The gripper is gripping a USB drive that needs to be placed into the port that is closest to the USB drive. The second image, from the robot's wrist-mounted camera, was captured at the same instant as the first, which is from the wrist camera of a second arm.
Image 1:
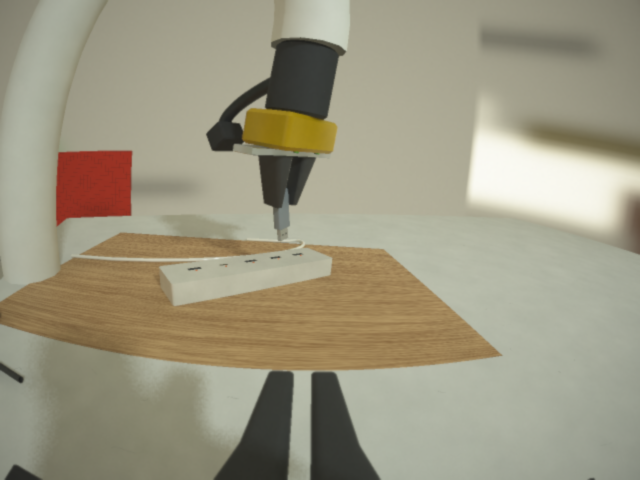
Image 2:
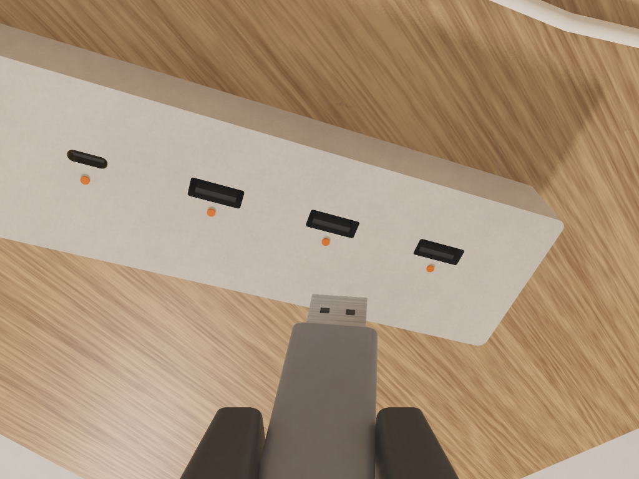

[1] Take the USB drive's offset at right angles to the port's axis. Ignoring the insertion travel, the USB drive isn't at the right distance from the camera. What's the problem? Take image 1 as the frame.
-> It's too close to the camera.
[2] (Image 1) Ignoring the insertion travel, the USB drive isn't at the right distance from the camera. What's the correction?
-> Move it farther from the camera.
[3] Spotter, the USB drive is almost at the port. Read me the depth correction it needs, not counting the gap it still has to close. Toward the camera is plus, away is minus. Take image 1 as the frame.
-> -4 mm
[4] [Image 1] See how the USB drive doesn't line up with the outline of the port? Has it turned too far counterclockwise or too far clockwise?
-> counterclockwise
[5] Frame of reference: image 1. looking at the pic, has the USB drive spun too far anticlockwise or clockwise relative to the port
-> anticlockwise
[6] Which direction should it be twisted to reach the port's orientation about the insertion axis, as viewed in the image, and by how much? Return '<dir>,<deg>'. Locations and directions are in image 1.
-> clockwise,19
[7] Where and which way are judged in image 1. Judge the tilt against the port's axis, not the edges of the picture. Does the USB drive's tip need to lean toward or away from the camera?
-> It needs to lean toward the camera.
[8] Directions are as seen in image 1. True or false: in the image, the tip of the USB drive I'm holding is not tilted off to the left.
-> True
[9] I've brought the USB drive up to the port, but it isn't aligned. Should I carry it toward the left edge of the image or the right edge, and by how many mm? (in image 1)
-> The left edge, 6 mm
